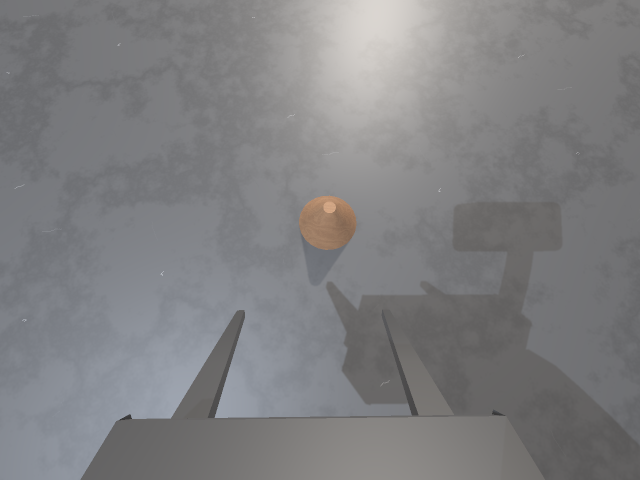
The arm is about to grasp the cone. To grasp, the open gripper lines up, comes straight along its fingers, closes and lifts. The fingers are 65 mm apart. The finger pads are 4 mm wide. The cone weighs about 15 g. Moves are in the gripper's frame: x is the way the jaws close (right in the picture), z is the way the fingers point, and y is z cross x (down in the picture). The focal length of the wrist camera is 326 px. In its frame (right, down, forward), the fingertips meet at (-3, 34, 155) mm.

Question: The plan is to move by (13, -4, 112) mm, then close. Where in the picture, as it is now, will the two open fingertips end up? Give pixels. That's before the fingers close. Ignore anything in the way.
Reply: (288, 222) and (370, 222)

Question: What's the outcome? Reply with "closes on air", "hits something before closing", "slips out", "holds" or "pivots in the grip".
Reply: slips out
